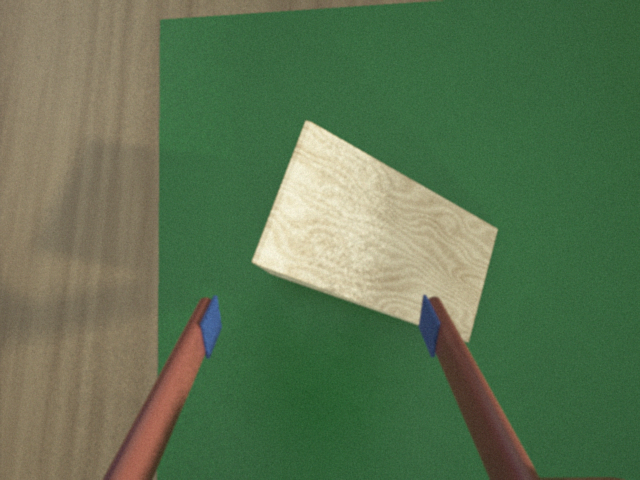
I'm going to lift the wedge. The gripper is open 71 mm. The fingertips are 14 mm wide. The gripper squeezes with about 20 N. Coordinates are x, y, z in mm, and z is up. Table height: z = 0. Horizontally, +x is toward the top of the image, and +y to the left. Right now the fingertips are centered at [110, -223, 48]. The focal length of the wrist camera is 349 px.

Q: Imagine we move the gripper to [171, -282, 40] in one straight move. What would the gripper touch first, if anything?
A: The wedge

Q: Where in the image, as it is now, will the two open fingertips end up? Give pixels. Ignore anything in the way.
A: [377, 158] and [551, 157]

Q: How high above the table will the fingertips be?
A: 40 mm

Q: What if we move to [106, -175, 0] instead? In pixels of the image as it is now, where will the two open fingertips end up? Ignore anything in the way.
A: [148, 317] and [294, 316]

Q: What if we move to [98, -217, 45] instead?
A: [204, 346] and [403, 345]
